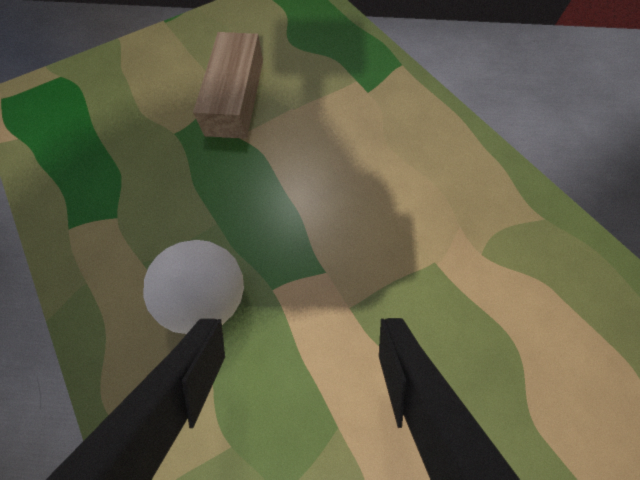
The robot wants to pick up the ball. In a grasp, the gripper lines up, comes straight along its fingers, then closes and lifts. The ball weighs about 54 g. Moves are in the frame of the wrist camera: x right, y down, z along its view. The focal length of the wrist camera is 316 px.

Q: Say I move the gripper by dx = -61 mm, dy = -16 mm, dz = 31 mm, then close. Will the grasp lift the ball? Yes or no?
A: Yes
